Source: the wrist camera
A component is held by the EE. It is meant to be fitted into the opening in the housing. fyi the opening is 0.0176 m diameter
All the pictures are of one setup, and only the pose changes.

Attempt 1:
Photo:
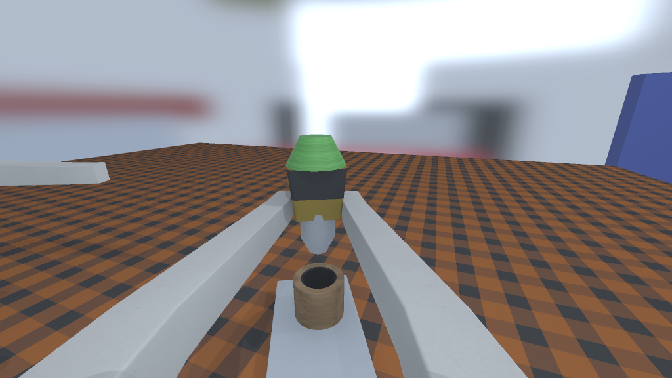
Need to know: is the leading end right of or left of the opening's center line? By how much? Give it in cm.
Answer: 0.00 cm
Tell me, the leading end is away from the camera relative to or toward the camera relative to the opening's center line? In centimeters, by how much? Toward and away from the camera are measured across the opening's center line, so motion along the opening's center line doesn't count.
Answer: 0.00 cm
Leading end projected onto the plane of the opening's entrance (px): [318, 277]

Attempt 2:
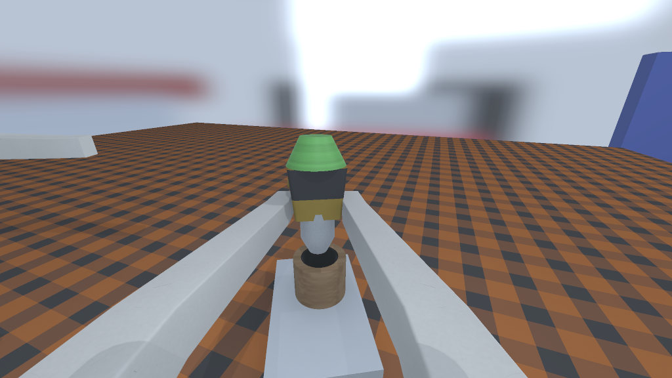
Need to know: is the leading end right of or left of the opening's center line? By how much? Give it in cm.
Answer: Left, 0.07 cm
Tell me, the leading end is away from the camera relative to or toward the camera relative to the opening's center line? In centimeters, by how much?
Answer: Away, 0.16 cm
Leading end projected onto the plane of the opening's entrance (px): [318, 254]

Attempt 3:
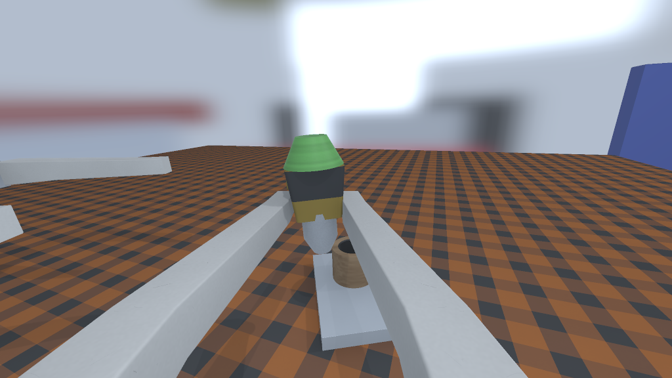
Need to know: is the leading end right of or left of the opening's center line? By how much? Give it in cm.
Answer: Left, 1.74 cm
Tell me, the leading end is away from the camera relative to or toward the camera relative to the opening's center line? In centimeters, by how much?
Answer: Toward, 2.96 cm
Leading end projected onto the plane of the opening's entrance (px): [323, 274]
